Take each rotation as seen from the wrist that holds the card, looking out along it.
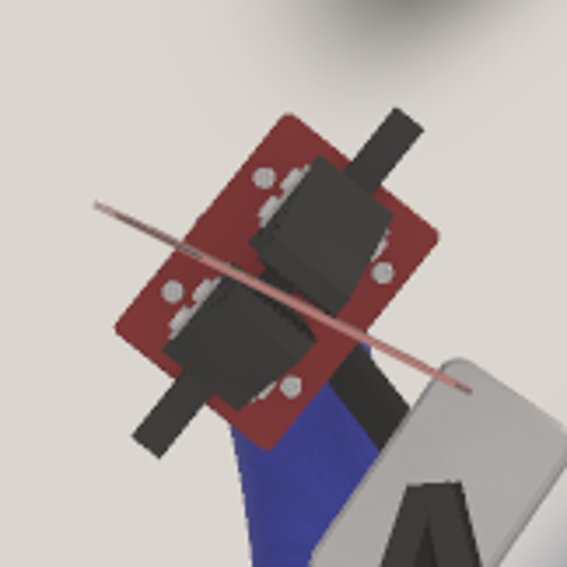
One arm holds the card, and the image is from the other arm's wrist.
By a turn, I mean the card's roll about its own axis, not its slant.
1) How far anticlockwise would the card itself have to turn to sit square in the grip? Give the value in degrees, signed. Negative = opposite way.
12.2
